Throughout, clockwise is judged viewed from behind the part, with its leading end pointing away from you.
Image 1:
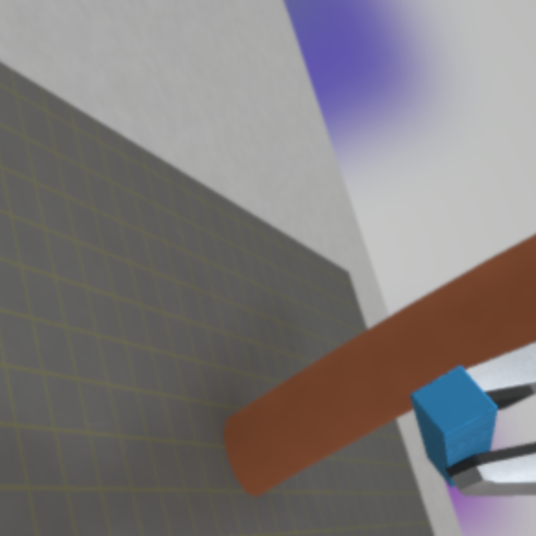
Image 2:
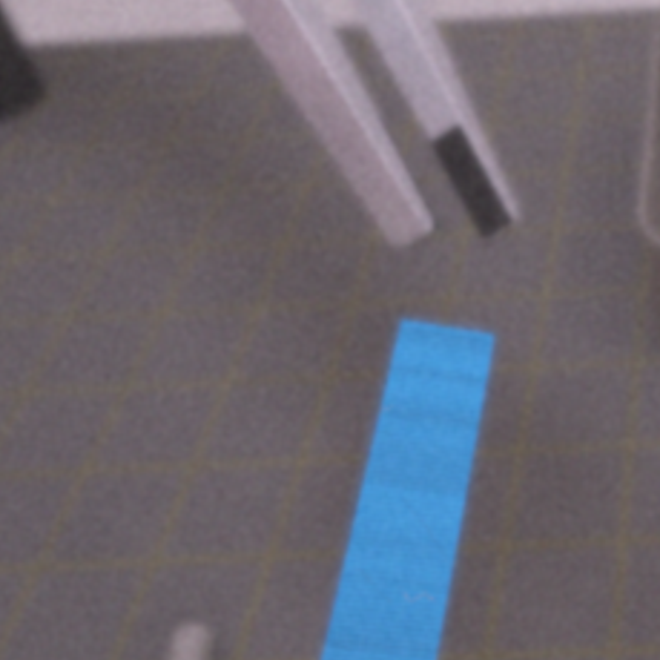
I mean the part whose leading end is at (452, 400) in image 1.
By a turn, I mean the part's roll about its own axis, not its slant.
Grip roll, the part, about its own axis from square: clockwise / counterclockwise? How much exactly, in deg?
Clockwise, 10°
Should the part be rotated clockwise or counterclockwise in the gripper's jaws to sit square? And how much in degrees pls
Counterclockwise, 10°
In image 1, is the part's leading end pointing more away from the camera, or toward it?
Toward
